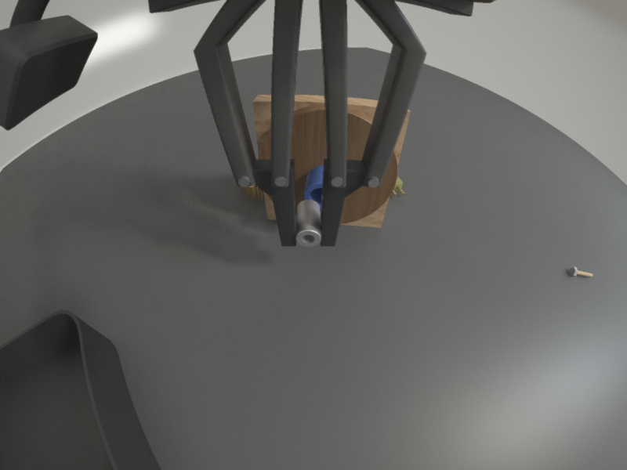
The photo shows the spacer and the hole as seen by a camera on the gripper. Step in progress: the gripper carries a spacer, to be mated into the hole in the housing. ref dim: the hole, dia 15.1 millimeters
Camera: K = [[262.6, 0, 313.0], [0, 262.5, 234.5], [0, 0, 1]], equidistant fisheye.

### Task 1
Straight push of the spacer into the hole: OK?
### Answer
Not yet. Tilt the spacer's tail end 5 degrees left, pivoting on its tip. Shift the spacer 7.1 mm right and 2.0 mm towards the camera. Then guide it straight in.
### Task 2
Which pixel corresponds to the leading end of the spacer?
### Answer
x=308, y=208
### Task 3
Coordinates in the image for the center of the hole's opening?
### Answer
x=322, y=197
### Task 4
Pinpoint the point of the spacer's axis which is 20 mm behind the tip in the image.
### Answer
x=308, y=234
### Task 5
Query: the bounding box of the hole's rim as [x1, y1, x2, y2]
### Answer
[309, 187, 335, 207]
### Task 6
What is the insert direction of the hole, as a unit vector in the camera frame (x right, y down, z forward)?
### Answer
[0.09, -0.75, 0.66]
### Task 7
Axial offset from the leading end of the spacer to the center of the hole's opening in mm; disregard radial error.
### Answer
8.0 mm
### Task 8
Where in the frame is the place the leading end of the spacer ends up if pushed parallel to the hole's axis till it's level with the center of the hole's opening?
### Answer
x=309, y=199
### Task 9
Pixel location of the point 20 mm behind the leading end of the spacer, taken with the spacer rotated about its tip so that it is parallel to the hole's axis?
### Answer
x=304, y=234
